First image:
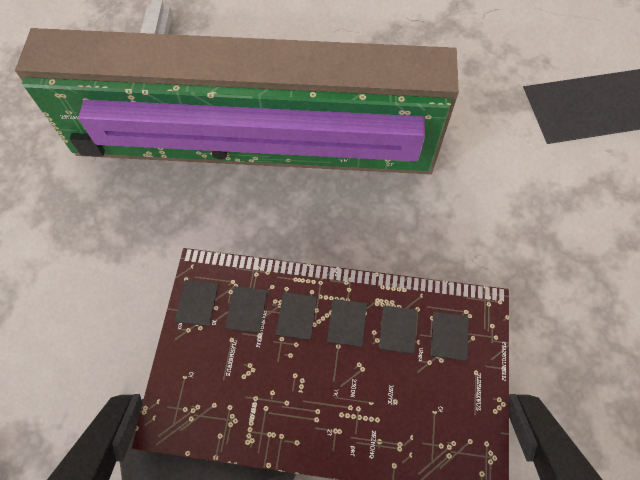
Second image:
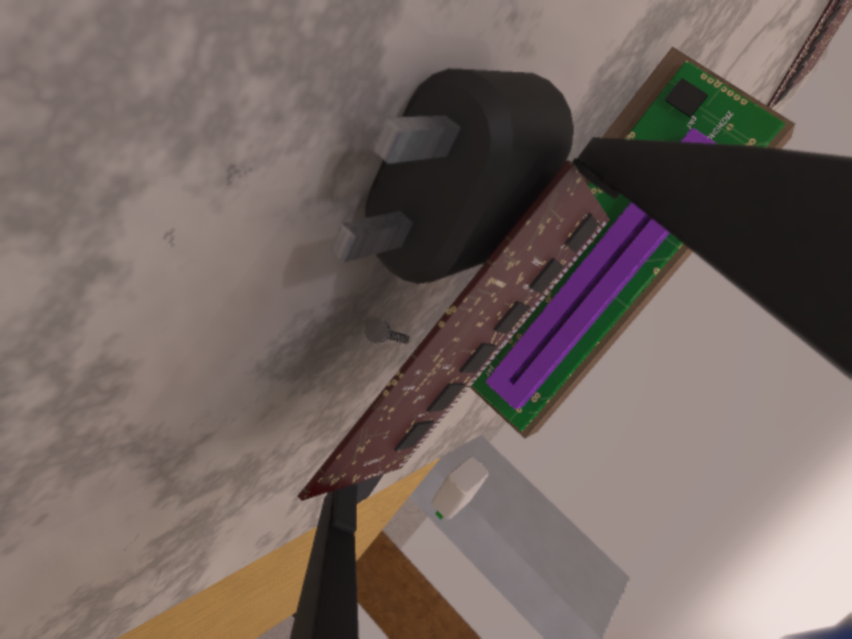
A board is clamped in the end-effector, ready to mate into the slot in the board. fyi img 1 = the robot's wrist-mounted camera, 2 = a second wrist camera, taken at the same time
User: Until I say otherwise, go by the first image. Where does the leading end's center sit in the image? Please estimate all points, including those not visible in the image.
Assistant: [343, 268]
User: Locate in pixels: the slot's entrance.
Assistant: [252, 140]
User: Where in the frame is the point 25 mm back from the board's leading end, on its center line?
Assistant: [332, 354]
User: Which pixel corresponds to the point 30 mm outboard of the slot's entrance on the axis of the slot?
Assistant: [241, 224]
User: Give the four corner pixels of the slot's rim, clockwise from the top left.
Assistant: [108, 130], [397, 145], [396, 150], [111, 135]
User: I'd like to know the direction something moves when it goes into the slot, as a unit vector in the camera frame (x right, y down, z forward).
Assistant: [0.06, -0.90, 0.42]
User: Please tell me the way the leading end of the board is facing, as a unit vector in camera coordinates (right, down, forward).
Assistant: [0.13, -0.90, 0.41]
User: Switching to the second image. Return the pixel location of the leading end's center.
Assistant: [499, 348]
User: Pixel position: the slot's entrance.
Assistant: [599, 276]
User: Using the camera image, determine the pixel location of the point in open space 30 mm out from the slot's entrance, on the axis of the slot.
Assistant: [580, 269]
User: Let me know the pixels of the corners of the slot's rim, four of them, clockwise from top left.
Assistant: [691, 158], [698, 163], [516, 382], [510, 377]
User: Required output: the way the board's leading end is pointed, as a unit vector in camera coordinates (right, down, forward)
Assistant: [0.38, 0.07, 0.92]
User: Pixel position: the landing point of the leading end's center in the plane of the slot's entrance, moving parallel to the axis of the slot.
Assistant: [537, 344]
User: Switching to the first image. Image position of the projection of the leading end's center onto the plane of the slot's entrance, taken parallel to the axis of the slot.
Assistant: [349, 148]
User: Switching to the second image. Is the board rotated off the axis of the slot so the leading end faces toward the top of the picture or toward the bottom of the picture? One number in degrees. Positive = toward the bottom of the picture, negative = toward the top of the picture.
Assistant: +4
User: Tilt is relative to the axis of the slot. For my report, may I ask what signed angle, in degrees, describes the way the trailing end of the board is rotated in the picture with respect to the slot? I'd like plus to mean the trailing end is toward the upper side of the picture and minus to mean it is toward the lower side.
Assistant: +4°
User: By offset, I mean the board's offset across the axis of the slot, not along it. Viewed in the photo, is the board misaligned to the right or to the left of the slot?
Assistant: Left
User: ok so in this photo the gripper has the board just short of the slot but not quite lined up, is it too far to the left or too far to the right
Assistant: too far to the left
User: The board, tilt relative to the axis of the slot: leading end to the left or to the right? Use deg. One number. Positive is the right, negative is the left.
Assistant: -2
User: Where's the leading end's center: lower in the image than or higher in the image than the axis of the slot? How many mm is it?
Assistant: 22.8 mm lower
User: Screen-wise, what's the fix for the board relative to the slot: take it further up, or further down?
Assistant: Take it further up on the screen.
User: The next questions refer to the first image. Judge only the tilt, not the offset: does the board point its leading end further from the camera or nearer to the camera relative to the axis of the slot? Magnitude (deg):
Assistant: 1 deg nearer
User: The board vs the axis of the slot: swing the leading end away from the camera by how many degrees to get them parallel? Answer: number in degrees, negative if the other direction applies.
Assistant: +1
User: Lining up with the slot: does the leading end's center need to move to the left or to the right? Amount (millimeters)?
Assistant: 30.8 mm left
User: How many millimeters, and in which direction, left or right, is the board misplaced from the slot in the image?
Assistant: 30.8 mm, right
